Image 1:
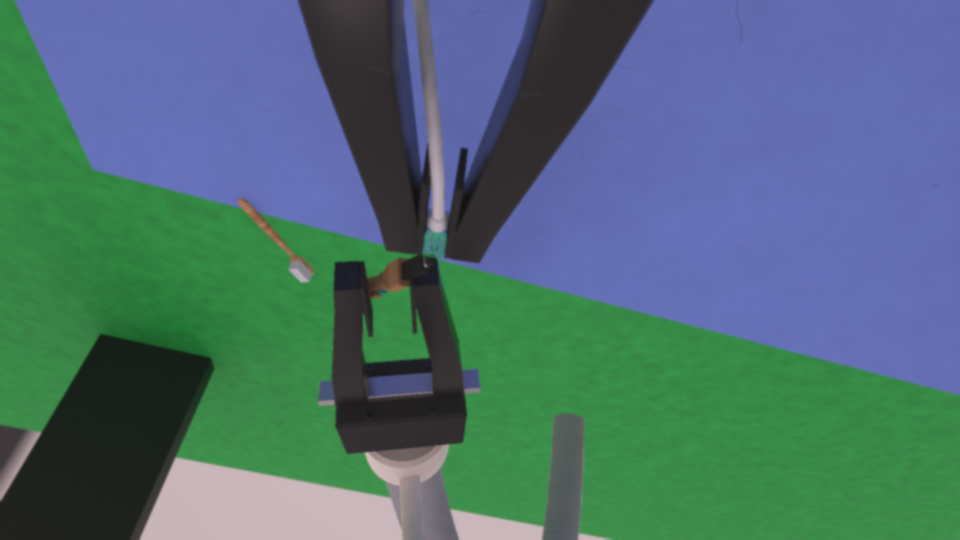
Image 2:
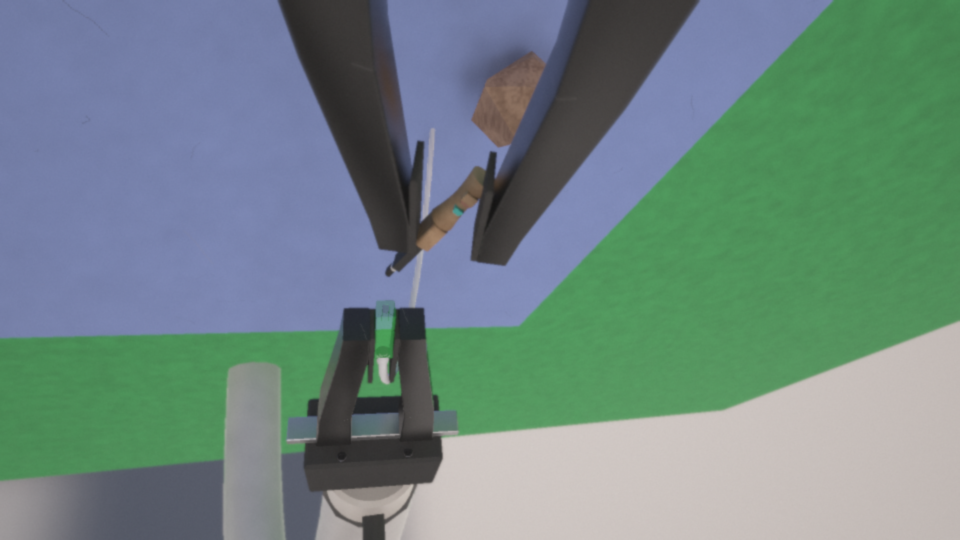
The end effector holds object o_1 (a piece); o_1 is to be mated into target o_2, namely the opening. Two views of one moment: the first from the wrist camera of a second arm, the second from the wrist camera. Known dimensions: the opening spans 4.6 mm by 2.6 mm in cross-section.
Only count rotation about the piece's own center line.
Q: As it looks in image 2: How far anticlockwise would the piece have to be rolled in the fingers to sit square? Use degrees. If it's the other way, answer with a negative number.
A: 0.3
